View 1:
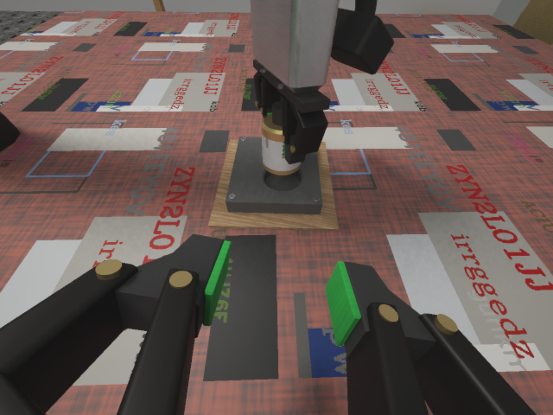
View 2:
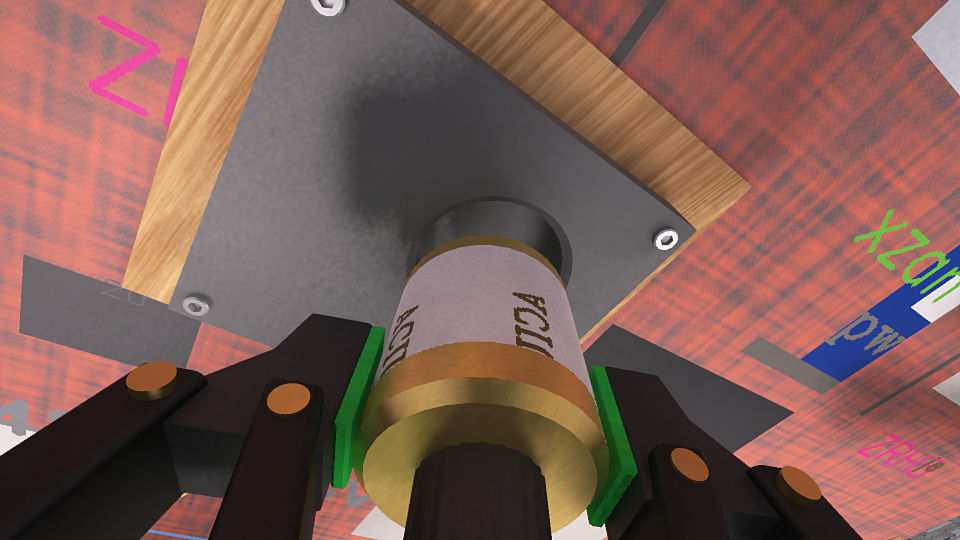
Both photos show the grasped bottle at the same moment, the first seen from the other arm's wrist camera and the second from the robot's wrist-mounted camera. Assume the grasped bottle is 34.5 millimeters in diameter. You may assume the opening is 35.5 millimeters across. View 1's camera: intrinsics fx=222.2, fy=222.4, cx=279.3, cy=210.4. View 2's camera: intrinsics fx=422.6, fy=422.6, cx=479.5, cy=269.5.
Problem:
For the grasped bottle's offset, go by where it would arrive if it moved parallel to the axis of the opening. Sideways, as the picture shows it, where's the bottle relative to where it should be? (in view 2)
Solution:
Too far left
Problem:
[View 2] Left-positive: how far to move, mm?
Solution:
-2.2 mm
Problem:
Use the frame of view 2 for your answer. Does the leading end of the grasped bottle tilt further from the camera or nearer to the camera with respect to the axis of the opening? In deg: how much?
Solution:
further, 5°
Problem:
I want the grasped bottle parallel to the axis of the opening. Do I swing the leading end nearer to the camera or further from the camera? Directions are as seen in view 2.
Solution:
nearer
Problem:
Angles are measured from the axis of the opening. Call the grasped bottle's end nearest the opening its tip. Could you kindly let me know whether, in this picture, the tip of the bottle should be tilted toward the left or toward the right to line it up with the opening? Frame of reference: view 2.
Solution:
The tip should be tilted toward the left.
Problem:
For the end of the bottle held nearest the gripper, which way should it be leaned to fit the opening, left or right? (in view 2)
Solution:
right
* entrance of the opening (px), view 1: (282, 175)
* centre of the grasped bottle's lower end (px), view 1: (281, 165)
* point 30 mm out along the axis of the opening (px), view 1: (283, 150)
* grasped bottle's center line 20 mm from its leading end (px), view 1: (282, 145)
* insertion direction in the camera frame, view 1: [-0.01, 0.59, 0.81]
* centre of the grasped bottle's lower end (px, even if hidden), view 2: (484, 303)
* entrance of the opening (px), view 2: (490, 272)
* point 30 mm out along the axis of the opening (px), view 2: (505, 368)
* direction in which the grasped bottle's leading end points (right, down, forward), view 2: [0.03, -0.50, 0.86]
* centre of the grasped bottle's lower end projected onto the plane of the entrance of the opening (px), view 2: (480, 273)
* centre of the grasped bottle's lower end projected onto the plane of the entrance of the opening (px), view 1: (281, 174)
